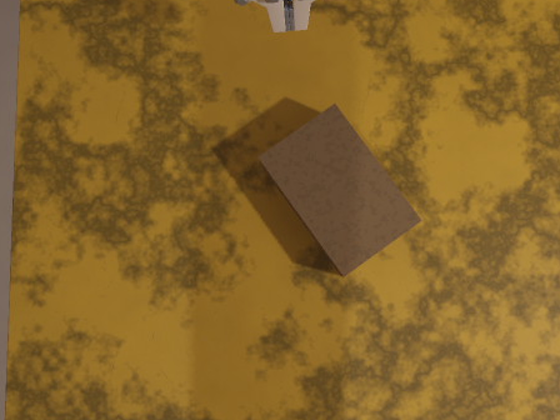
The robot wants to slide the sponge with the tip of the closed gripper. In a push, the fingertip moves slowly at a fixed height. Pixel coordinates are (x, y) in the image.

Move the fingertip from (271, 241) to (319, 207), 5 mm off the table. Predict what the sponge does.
It slides along with almost no turn.
